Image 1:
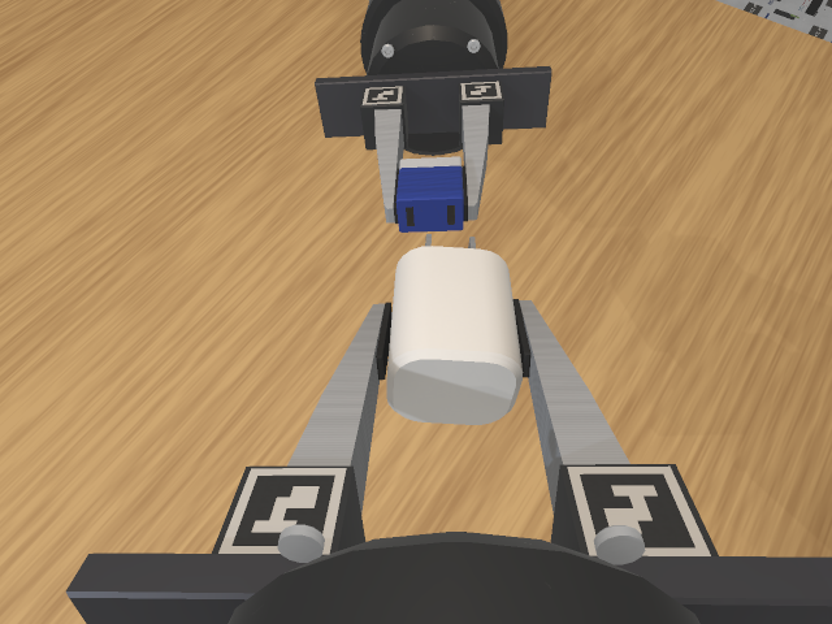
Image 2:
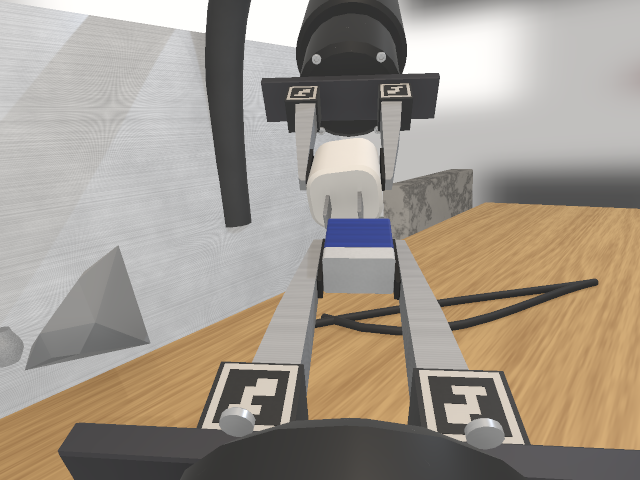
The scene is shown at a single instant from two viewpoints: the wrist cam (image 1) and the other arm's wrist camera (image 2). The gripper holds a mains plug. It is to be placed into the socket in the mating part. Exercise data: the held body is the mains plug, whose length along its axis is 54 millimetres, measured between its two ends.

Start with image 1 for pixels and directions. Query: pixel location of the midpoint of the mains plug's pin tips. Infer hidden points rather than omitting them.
(449, 243)
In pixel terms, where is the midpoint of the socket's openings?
(430, 216)
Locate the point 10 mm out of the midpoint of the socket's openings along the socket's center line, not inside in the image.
(430, 235)
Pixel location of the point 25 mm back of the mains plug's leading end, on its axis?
(450, 302)
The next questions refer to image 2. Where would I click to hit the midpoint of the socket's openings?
(358, 234)
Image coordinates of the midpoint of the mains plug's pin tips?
(343, 220)
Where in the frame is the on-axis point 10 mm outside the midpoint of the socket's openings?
(358, 220)
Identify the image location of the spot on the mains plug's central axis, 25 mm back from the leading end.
(345, 191)
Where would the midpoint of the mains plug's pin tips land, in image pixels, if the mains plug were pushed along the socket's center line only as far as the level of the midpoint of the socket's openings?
(341, 237)
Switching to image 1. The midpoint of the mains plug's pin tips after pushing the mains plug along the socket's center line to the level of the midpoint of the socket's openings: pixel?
(448, 218)
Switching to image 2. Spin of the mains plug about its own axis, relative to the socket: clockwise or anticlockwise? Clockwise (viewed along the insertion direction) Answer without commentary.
Clockwise
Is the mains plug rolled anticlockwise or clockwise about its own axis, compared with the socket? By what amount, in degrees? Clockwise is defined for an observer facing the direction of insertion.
7° clockwise
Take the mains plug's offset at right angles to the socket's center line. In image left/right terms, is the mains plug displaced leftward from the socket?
Yes
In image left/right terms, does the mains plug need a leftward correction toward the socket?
No
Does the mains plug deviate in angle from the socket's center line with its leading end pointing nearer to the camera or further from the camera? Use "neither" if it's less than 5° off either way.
neither
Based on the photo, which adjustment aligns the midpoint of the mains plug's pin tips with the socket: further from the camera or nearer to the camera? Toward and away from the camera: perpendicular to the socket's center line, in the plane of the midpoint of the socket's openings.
Nearer
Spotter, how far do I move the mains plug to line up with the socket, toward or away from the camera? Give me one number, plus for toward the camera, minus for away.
+1.4 mm
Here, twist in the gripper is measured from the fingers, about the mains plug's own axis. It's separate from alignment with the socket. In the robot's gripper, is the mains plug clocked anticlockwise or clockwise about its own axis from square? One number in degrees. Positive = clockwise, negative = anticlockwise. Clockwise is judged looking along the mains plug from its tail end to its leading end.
7
